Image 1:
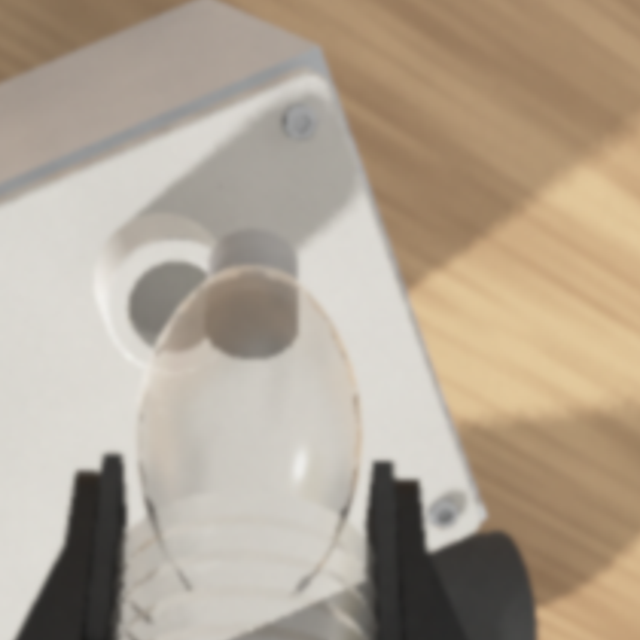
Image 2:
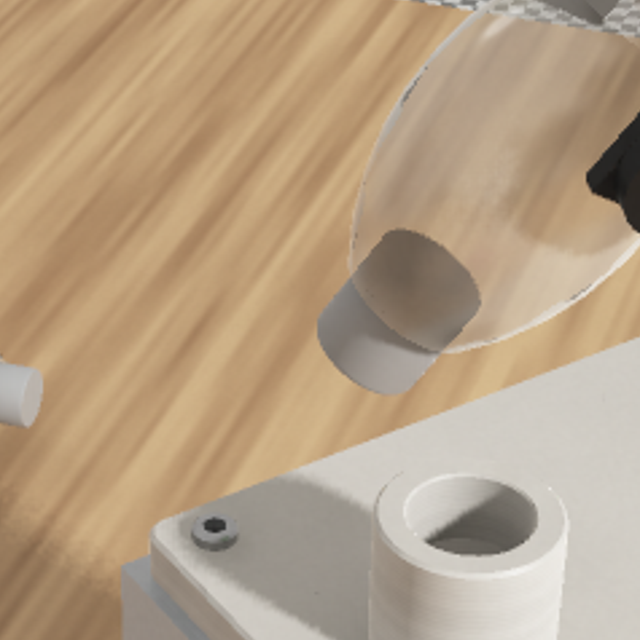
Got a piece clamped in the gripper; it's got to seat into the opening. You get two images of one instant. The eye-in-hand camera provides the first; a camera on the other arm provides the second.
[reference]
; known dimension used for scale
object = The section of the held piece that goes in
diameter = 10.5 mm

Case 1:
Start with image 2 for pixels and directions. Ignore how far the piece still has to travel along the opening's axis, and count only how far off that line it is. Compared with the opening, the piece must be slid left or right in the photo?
Right

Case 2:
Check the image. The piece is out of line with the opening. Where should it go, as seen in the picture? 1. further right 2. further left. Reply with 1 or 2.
1

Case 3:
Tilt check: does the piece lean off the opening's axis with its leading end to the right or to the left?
left

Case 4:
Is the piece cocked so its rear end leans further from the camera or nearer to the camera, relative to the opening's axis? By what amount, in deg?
nearer, 2°

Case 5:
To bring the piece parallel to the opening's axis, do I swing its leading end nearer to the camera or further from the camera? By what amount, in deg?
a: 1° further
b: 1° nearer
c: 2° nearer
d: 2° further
c

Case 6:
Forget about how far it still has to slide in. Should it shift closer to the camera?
Yes

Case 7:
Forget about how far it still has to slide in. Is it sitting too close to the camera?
No

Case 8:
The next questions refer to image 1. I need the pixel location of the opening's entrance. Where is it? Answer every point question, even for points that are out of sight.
(175, 306)

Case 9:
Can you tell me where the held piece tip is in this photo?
(253, 261)

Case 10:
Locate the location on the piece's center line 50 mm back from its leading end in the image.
(244, 626)

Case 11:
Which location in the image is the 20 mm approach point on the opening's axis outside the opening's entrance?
(200, 352)

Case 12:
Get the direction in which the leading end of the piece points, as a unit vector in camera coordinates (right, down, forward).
[0.03, -0.77, 0.64]

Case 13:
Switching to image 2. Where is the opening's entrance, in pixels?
(470, 513)

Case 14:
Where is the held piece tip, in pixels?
(363, 352)

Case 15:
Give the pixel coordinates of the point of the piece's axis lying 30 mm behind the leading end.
(564, 116)

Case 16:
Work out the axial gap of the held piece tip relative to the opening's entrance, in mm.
14.2 mm

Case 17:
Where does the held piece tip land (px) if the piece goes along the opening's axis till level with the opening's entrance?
(358, 477)

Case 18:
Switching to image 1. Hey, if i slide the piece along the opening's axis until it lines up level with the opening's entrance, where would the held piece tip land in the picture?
(231, 235)

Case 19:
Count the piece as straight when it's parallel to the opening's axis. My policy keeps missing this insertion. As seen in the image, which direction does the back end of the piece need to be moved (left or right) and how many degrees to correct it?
Right, 10 degrees

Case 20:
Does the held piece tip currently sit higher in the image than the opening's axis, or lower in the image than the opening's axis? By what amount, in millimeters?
higher, 8.8 mm

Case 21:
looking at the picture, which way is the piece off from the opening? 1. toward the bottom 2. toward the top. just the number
2
